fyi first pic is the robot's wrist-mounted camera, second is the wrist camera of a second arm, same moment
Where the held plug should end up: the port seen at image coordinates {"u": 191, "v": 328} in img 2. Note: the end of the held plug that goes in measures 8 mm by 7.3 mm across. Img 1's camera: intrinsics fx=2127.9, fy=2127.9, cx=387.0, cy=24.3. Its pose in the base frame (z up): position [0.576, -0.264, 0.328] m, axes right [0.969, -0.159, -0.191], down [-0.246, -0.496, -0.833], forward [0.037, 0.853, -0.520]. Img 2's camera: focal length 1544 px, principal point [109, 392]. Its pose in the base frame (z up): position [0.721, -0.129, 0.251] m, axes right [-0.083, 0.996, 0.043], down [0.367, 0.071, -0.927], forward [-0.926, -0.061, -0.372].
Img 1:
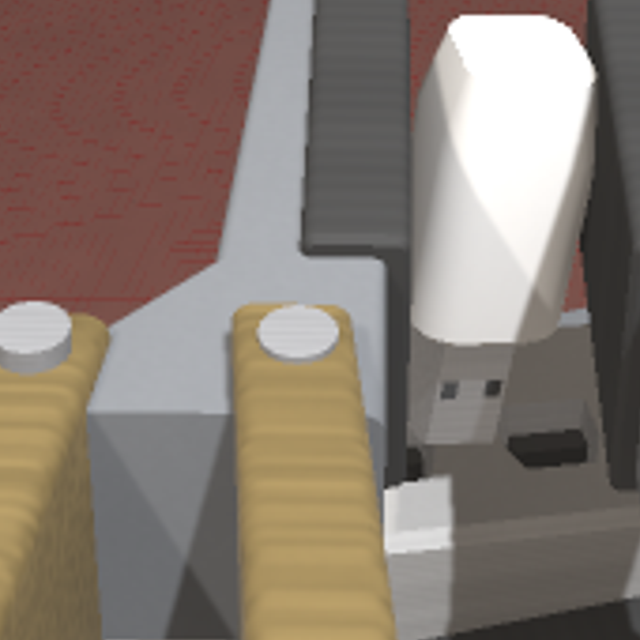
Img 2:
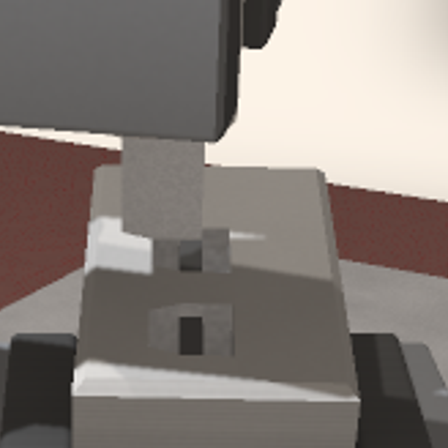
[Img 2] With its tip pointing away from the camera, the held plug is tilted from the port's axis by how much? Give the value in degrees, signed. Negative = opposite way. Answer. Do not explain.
+5
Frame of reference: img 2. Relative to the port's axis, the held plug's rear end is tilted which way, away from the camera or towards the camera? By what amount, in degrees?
towards, 5 degrees
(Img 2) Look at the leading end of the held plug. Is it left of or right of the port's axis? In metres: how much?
left, 0.003 m
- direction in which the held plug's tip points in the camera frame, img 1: [-0.14, 0.86, 0.49]
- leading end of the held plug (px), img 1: [447, 414]
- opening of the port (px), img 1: [549, 433]
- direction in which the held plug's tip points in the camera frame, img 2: [0.01, 0.75, 0.66]
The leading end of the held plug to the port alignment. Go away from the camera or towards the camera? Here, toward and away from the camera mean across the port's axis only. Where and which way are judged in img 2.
towards
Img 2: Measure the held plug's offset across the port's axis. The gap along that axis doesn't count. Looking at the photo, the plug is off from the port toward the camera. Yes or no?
No
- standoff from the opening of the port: 0.006 m
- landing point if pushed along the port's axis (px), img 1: [442, 470]
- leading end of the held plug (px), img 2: [160, 216]
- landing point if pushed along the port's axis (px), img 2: [159, 271]
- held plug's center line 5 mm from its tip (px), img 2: [161, 172]
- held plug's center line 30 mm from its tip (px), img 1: [512, 100]
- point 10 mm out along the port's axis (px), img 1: [561, 340]
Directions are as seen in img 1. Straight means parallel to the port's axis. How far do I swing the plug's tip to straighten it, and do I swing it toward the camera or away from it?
2°, away from the camera
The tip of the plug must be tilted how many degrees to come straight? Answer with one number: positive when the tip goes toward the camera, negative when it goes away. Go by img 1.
-2°
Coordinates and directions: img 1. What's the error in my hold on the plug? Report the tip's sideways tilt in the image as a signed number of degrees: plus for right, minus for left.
-5°
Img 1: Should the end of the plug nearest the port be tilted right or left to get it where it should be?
right
